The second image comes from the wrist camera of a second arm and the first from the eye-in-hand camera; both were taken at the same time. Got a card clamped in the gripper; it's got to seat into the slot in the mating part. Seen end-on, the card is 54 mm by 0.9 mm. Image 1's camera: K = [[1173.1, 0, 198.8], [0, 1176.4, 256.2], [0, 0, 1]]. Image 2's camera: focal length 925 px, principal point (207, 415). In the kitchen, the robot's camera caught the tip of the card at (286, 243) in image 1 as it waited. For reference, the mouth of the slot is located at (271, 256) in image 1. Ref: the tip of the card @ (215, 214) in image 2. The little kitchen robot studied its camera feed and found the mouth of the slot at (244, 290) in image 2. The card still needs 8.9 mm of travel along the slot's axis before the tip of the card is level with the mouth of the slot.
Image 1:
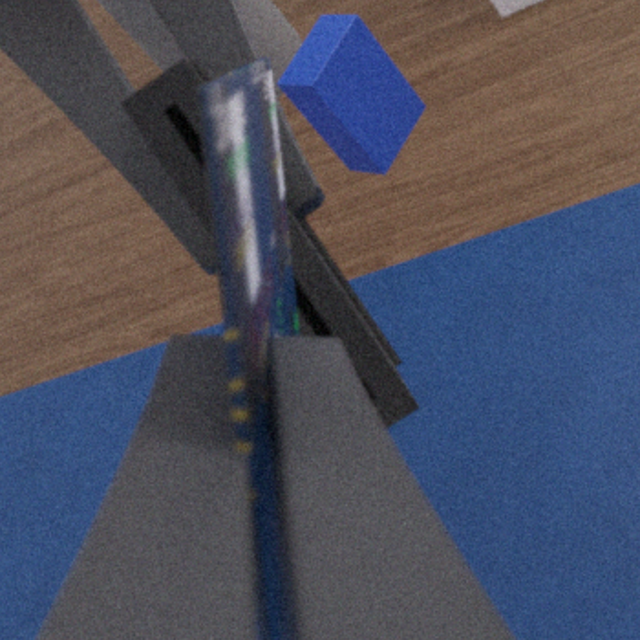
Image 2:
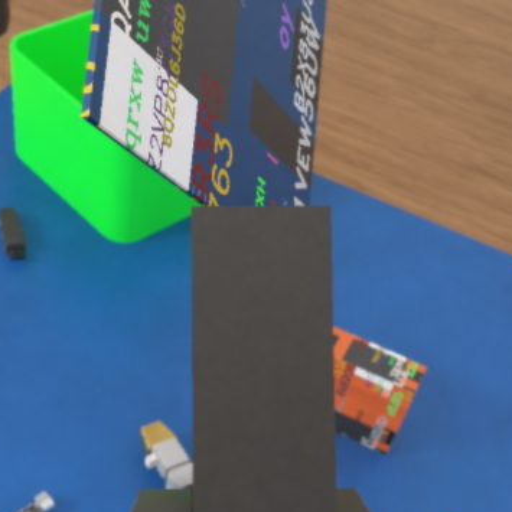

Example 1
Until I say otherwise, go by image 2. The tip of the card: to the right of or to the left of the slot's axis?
left
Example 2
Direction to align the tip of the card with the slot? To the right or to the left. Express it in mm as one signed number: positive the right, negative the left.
3.3
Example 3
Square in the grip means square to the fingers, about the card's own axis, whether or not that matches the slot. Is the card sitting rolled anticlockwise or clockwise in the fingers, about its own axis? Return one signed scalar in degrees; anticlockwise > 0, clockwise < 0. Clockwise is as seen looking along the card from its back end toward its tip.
7.9
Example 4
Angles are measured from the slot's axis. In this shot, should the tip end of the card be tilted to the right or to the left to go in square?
It should be tilted to the right.
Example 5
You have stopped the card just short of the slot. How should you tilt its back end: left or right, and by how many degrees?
Left, 5.8°
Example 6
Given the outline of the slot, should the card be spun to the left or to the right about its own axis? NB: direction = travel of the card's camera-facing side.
right
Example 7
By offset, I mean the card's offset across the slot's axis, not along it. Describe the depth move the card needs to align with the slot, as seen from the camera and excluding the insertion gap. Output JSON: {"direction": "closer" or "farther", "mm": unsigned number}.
{"direction": "farther", "mm": 1.4}
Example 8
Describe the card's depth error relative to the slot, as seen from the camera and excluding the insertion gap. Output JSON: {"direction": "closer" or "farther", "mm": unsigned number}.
{"direction": "closer", "mm": 1.4}
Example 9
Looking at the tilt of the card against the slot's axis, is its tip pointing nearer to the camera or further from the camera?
nearer
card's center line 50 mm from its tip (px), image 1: (268, 329)
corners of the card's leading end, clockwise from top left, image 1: (264, 66), (271, 66), (307, 410), (301, 411)
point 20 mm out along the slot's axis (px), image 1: (274, 273)
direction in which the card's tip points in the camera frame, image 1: [0.11, -0.19, 0.98]
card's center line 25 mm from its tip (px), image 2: (234, 16)
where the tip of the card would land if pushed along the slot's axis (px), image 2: (216, 287)
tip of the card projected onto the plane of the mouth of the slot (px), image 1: (284, 237)
